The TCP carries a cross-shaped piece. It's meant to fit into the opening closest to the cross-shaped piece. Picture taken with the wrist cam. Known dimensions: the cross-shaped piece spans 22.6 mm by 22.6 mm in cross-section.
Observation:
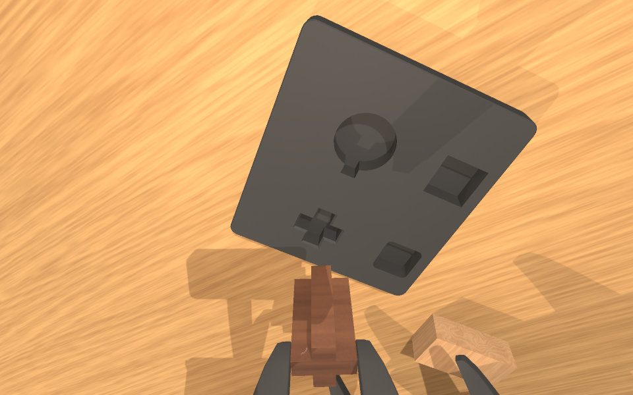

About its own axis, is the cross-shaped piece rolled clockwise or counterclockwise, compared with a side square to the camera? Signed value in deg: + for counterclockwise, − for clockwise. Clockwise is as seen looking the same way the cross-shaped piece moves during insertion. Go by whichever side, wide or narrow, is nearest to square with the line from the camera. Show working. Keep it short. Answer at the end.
Across its tip, its midline runs from (295, 285) to (348, 284)
Square to the camera, that would run from (295, 285) to (348, 284)
So it's rolled about 0°
Final answer: 0

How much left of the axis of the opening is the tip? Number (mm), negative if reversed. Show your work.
Tip at (321, 285), opening at (318, 228)
Gap along the axis ≈ 43.3 mm
Pushed straight in, it lands at (329, 224)
Its miss has a component of 10.5 px right
Scale that way ≈ 1.91 px/mm
Offset = 10.5 / 1.91 = 5.5 mm
Final answer: -5.5

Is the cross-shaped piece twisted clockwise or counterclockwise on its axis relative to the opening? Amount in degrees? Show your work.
Across its tip, its midline runs from (295, 285) to (348, 284)
Matched to the opening, that would run from (296, 278) to (345, 291)
So it's rolled about 24° counterclockwise
Final answer: counterclockwise, 24 degrees

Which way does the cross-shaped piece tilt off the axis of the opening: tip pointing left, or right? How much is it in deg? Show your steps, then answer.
Tip at (321, 285)
30 mm back along its center line: (323, 347)
If it were straight, that would be at (313, 346)
The difference has a component of 10.2 px right
At about 2.79 px/mm, that's 10.2 / 2.79 = 3.7 mm
Its rear end leans asin(3.7 / 30) = 7° that way, so its tip points left
Final answer: left, 7 degrees

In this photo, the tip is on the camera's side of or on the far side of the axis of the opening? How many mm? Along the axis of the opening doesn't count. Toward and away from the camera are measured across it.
camera's side, 4.1 mm

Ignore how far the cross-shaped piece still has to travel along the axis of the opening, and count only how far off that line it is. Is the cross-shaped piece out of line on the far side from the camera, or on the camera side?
On the camera side, 4.1 mm.
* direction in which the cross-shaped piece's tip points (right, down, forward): [-0.01, -0.55, 0.84]
